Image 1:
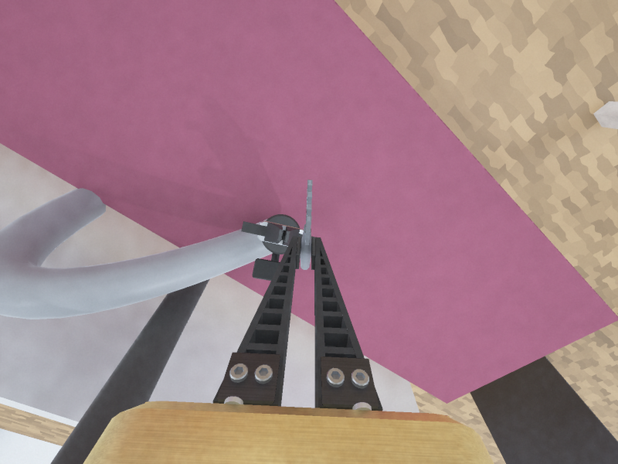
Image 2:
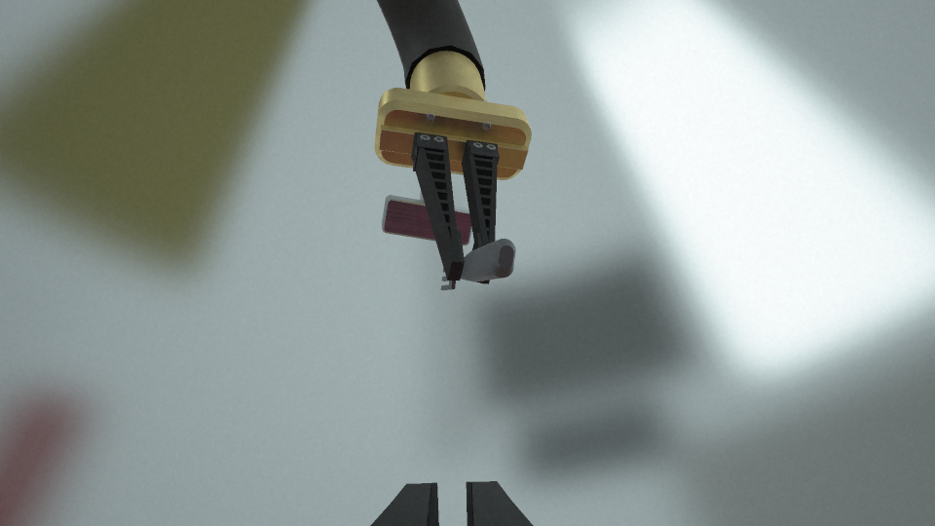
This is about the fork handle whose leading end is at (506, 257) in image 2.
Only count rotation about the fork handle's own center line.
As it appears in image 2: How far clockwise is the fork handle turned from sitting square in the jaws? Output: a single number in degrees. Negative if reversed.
1
